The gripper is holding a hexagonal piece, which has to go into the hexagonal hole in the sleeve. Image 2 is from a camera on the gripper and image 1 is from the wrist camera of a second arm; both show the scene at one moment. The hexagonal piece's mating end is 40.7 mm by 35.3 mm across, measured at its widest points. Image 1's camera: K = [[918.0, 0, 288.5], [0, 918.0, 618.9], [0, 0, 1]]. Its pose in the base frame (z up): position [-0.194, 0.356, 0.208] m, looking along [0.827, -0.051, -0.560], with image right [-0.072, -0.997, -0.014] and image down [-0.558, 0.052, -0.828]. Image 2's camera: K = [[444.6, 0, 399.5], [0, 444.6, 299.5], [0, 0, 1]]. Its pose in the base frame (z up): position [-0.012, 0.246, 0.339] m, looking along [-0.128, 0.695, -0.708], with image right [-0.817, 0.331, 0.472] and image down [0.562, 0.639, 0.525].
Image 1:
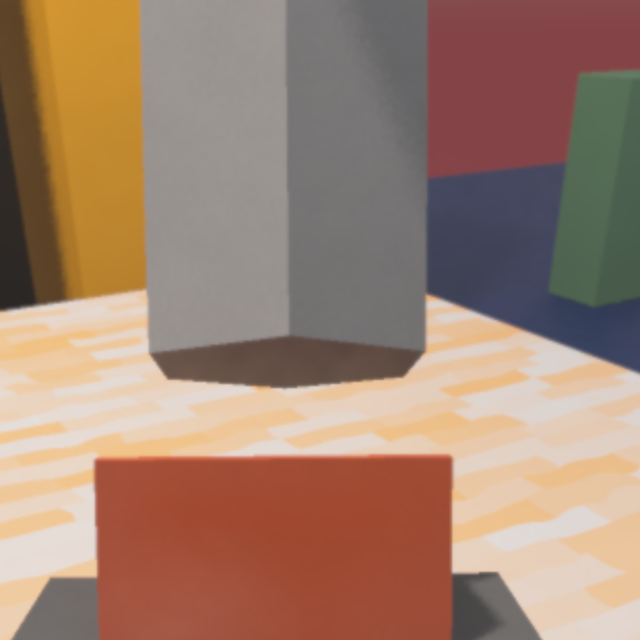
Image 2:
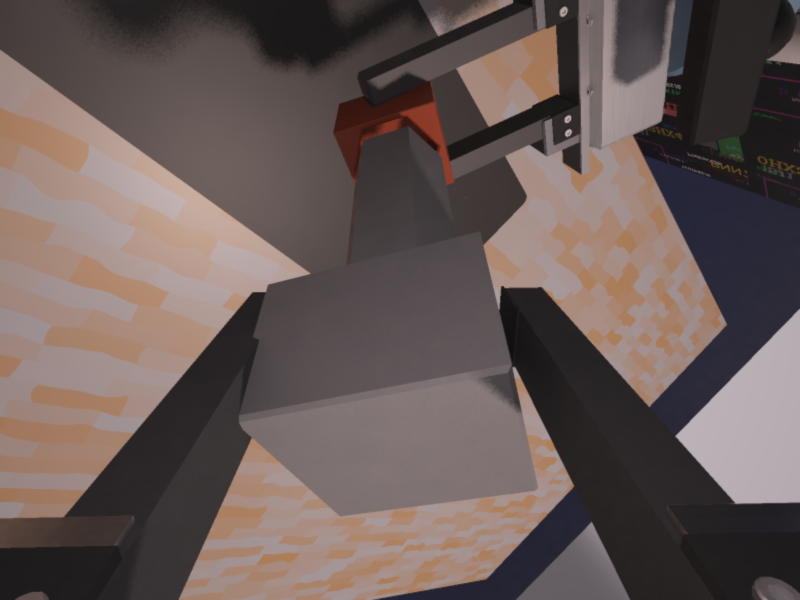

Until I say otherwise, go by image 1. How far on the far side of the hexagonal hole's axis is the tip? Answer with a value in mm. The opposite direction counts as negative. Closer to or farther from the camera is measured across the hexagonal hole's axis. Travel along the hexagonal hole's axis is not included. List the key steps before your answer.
Image 1: tip at [286, 366], hexagonal hole at [273, 468]
Image 2: tip at [397, 169], hexagonal hole at [396, 159]
Let g be the gap along the axis, d the offset away from image 1's camera, and s the offset to the right in image 1
s ≈ 1.9 mm
In image 1 it looks 13.9 mm out along the axis: 1.0 g - 0.06 d = 13.9
In image 2 it looks 0.6 mm across the axis (right is positive): -0.96 d - 0.27 s = 0.6
Solving: g = 13.8 mm, d = -1.2 mm
=> -1.2

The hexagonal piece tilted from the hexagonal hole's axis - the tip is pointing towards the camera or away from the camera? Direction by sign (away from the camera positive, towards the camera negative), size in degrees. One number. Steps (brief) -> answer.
Tip at [286, 366]
30 mm back along its center line: [284, 138]
If it were straight, that would be at [284, 138]
The difference has a component of 0.1 px away from the camera
At about 3.13 px/mm, that's 0.1 / 3.13 = 0.0 mm
Its tail end leans asin(0.0 / 30) = 0° that way
=> 0

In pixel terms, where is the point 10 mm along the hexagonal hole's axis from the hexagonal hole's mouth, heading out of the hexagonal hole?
[272, 396]

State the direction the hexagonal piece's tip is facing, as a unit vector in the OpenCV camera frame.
[0.01, 1.00, 0.10]

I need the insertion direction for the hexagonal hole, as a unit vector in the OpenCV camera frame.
[0.01, 1.00, 0.10]

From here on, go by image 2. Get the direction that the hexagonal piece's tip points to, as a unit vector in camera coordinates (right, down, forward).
[-0.02, -0.71, 0.71]

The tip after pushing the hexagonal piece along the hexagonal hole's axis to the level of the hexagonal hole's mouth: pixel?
[397, 154]

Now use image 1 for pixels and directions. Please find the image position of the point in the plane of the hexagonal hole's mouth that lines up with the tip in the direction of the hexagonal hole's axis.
[287, 467]

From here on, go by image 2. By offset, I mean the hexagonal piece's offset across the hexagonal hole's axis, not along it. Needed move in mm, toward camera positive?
-2.2 mm
